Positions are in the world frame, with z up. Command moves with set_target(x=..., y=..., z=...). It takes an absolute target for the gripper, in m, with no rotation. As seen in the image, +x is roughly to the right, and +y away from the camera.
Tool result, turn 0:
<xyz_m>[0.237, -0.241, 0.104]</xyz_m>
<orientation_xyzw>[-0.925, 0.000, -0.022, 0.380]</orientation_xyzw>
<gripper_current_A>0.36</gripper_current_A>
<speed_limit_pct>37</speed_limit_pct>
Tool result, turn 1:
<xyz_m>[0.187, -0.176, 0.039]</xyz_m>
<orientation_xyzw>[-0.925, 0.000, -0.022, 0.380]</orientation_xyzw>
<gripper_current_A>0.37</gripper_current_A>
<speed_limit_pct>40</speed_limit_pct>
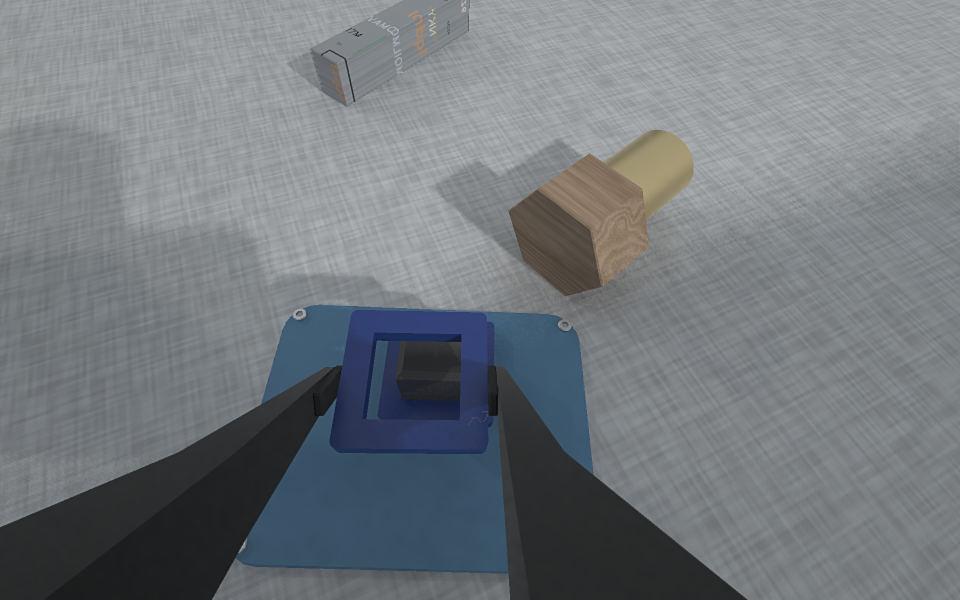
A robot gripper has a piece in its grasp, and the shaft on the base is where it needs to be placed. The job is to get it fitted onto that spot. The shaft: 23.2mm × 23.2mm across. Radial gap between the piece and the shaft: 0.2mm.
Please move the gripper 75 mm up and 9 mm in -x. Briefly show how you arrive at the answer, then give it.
Now at [0.187, -0.176, 0.039]
Move by [-0.009, 0.000, 0.075]
x: 0.187 - 0.009 = 0.178
y: -0.176 + 0.000 = -0.176
z: 0.039 + 0.075 = 0.114
Answer: set_target(x=0.178, y=-0.176, z=0.114)

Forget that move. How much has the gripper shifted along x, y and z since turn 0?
[-0.050, 0.065, -0.065]

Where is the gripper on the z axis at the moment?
0.039 m
